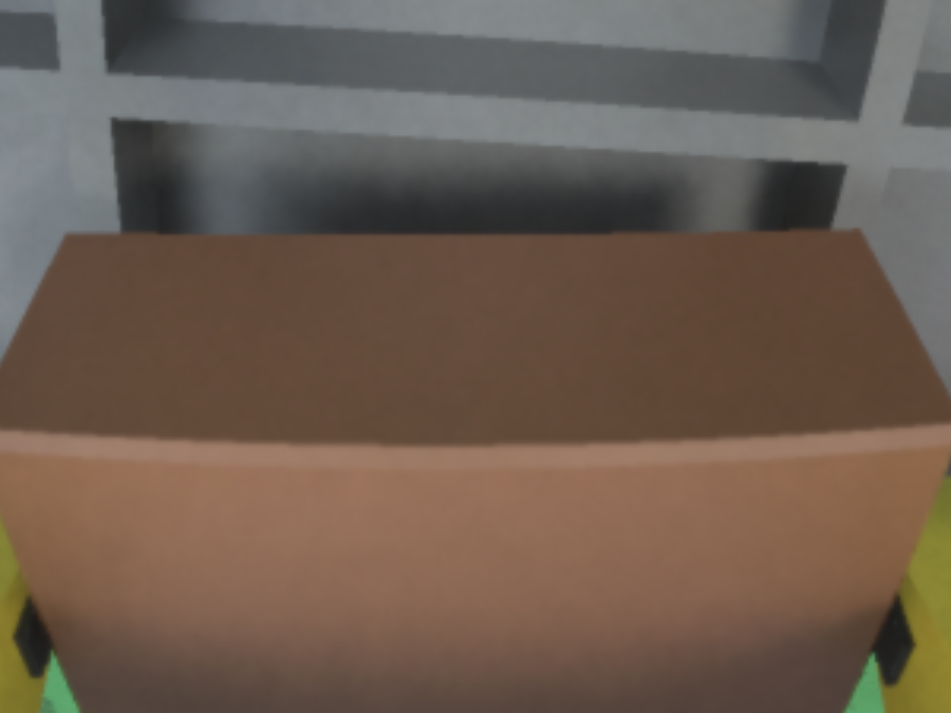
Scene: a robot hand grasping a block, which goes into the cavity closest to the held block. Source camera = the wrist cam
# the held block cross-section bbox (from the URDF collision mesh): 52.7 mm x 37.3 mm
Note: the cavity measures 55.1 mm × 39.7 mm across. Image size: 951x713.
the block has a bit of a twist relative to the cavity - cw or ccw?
ccw

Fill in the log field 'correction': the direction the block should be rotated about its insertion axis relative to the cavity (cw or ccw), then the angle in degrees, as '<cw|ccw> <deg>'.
cw 4

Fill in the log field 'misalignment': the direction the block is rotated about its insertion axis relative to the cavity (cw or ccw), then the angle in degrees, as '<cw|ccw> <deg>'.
ccw 4
